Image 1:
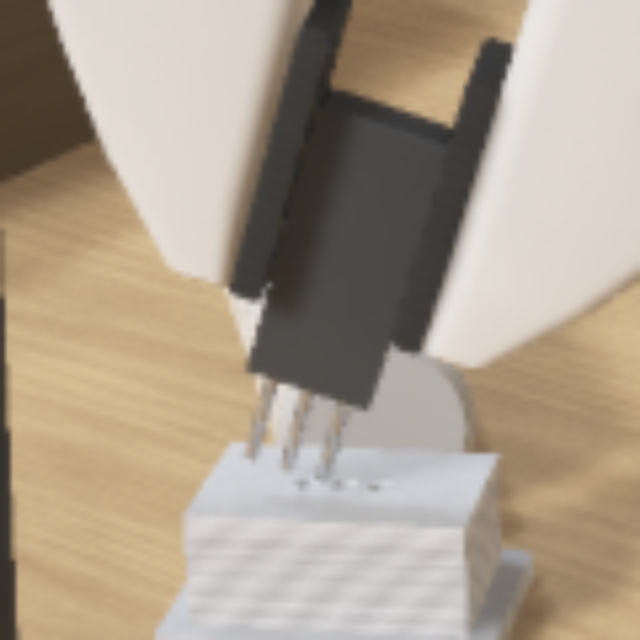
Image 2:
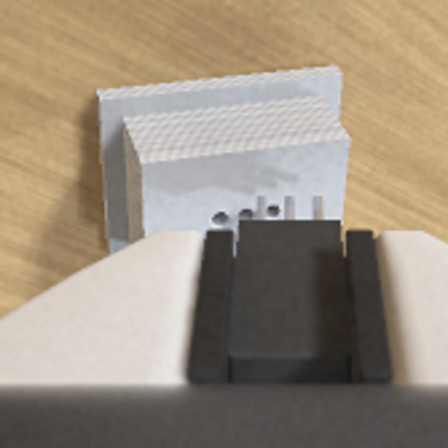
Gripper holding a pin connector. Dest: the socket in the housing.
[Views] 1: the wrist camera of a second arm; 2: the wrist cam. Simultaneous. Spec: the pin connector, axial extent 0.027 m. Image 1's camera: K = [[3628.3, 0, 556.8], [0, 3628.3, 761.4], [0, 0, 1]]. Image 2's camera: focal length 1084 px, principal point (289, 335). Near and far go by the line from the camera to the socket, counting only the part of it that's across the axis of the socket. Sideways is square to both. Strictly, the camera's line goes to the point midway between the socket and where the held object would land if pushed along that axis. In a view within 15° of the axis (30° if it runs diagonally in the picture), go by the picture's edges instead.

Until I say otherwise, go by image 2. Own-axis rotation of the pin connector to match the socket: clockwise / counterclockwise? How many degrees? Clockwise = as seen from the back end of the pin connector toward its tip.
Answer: Clockwise, 2°
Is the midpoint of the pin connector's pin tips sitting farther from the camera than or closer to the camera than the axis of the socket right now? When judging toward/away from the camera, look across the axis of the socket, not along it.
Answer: Closer
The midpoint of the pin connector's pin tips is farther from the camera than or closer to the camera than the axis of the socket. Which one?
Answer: Closer
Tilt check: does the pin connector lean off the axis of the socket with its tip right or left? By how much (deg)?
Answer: Right, 13°
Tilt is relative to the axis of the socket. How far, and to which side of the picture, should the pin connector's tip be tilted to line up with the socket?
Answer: 13° to the left
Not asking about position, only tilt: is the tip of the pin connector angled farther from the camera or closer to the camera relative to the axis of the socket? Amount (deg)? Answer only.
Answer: Farther, 15°
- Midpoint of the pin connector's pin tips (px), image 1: (286, 467)
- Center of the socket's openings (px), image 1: (344, 484)
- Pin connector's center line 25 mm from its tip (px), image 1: (378, 147)
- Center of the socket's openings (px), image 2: (246, 216)
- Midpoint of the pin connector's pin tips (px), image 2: (289, 200)
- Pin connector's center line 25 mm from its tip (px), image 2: (289, 356)
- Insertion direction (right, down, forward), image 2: [-0.31, -0.64, 0.71]
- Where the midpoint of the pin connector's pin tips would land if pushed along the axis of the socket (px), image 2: (282, 187)
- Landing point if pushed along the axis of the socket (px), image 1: (287, 496)
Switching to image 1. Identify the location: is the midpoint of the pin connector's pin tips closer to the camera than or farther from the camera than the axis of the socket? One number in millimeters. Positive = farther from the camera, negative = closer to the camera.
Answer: -1.8
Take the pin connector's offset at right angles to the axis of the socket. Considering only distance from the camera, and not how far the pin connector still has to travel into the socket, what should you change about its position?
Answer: Move it farther from the camera
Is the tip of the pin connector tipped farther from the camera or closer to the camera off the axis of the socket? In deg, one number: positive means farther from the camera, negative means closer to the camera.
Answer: 12
